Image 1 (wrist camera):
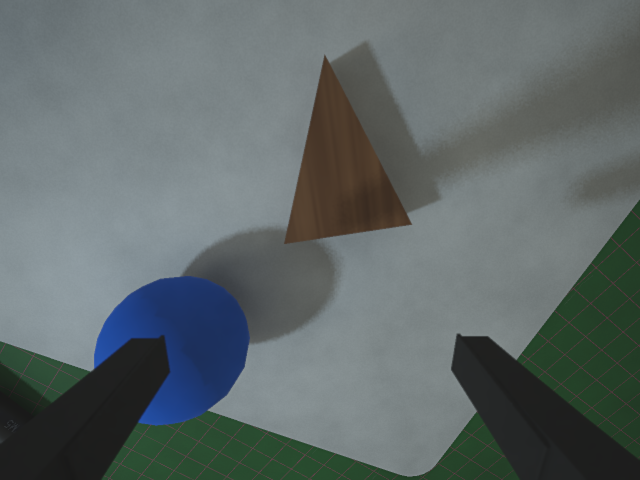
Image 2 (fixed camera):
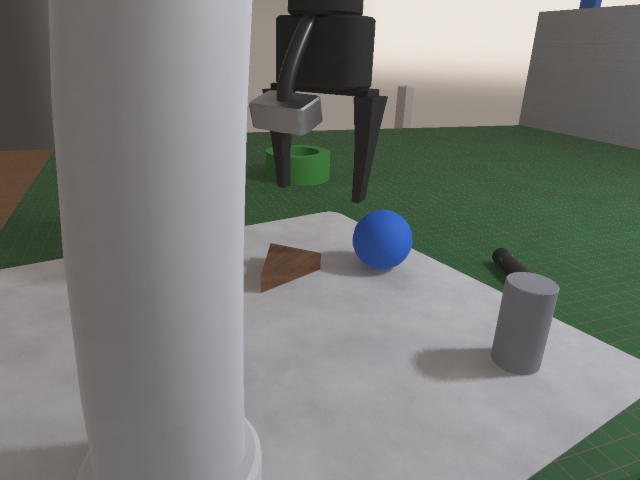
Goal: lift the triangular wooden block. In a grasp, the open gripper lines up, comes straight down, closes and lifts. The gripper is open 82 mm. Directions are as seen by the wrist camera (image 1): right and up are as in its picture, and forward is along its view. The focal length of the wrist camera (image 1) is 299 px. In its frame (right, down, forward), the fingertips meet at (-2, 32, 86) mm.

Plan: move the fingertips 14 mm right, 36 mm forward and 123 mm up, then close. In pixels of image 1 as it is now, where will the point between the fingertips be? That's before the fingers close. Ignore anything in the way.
(348, 17)

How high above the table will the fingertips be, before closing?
8 mm

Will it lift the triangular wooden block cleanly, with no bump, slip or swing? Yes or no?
No

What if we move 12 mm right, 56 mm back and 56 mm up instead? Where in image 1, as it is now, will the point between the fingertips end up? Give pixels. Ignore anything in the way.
(413, 5)

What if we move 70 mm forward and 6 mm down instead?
(315, 313)
